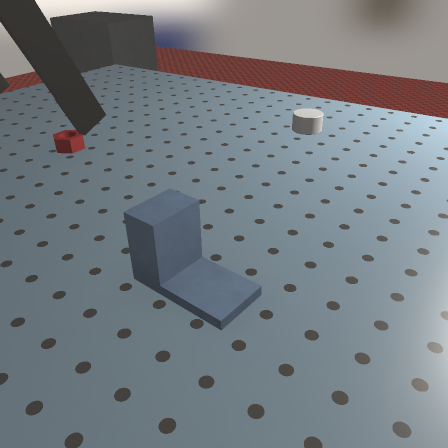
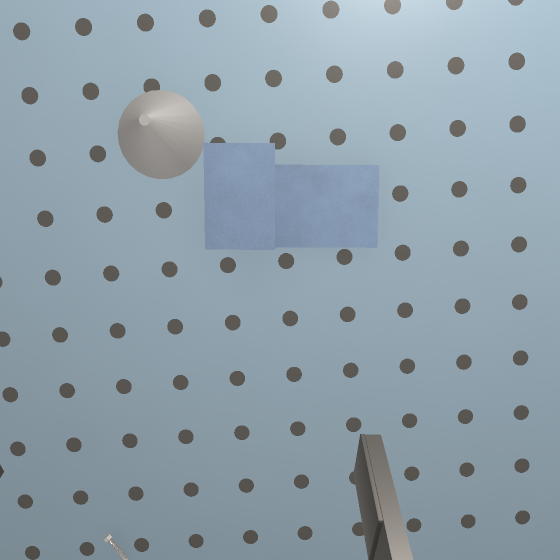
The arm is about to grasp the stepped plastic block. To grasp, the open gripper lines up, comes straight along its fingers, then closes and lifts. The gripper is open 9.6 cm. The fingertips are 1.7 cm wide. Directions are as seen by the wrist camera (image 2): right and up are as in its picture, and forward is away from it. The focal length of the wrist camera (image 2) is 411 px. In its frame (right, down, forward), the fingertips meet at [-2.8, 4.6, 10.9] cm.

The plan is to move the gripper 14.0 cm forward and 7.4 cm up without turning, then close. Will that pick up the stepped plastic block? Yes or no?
Yes

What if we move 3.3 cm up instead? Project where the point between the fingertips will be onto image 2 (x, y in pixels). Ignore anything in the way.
[176, 329]

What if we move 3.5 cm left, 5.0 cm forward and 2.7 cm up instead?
[118, 328]

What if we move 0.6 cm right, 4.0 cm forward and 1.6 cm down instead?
[221, 451]

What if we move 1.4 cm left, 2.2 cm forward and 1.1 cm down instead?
[149, 459]

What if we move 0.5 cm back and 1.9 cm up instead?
[171, 385]

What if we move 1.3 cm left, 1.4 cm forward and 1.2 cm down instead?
[146, 471]

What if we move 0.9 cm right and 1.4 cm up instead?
[212, 400]

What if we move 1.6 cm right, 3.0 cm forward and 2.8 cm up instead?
[247, 333]
